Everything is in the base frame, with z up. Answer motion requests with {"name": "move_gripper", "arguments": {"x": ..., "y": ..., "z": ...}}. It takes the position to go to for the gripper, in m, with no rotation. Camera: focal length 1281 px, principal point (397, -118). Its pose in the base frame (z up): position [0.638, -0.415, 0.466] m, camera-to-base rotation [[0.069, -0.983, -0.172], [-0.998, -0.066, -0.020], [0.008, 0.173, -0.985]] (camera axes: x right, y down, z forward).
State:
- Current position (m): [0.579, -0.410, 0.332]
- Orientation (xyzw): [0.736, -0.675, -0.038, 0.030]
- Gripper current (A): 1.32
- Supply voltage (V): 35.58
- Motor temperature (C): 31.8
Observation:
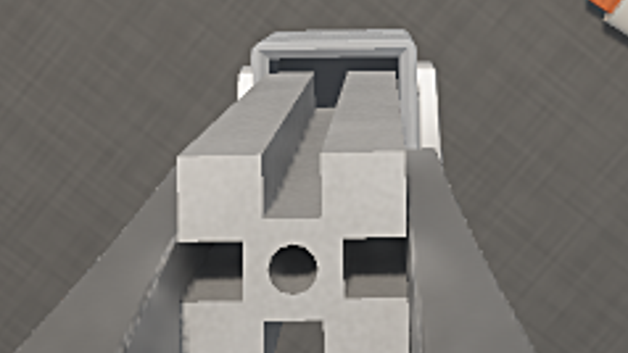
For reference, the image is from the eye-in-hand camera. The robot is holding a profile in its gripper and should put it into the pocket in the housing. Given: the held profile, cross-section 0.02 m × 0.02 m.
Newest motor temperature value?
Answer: 31.8 C
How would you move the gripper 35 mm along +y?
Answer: {"name": "move_gripper", "arguments": {"x": 0.579, "y": -0.375, "z": 0.332}}
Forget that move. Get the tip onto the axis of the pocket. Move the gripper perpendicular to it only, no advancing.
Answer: {"name": "move_gripper", "arguments": {"x": 0.579, "y": -0.410, "z": 0.332}}
